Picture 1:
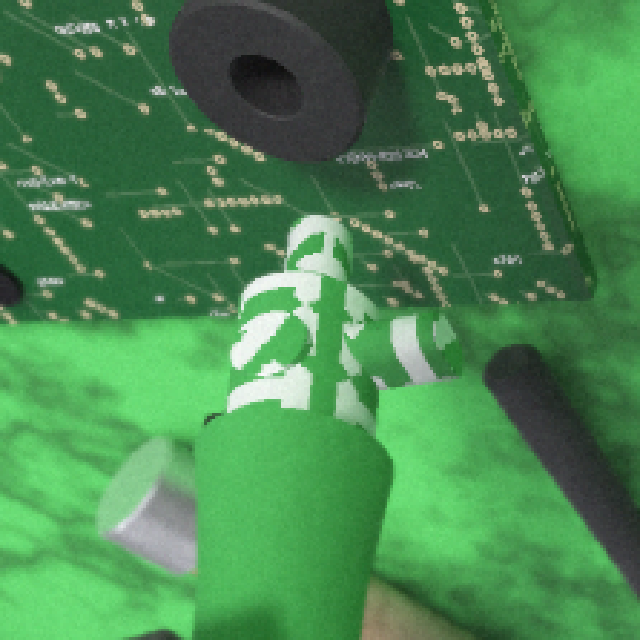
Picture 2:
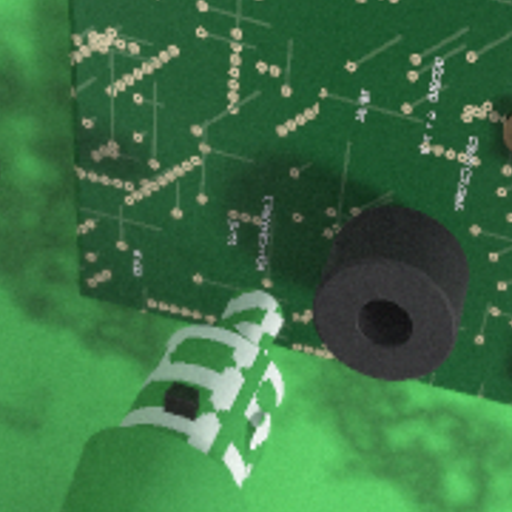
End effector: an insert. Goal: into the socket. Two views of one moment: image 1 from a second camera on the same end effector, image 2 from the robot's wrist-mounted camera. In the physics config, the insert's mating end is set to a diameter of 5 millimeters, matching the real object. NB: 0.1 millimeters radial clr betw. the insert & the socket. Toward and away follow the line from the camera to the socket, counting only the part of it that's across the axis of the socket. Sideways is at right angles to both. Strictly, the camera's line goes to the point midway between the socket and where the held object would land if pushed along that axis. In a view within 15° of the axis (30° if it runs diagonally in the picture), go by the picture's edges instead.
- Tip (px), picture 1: [322, 236]
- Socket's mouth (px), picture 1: [267, 87]
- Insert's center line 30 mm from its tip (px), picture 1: [287, 550]
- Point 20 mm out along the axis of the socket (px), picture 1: [180, 278]
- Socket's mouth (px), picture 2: [384, 324]
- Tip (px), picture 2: [258, 308]
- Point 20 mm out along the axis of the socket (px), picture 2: [344, 460]
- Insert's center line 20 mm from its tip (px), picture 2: [176, 465]
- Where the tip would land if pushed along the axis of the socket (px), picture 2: [266, 289]
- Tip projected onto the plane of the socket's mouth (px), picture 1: [332, 209]
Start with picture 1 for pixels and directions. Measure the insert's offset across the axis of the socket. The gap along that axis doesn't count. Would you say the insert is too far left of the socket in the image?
No
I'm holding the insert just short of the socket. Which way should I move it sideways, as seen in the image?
Left.
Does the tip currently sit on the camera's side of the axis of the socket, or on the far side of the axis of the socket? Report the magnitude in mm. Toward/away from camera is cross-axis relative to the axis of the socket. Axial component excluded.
Far side, 8.7 mm
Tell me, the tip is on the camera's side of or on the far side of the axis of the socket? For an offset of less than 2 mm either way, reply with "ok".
Far side
